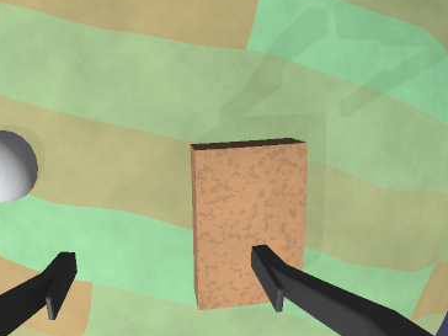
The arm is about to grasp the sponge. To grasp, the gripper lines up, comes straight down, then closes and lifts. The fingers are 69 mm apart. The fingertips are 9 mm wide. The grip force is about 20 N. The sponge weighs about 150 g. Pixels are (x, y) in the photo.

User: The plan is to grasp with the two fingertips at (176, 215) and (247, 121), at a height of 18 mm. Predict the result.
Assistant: It slips out as the fingers close.
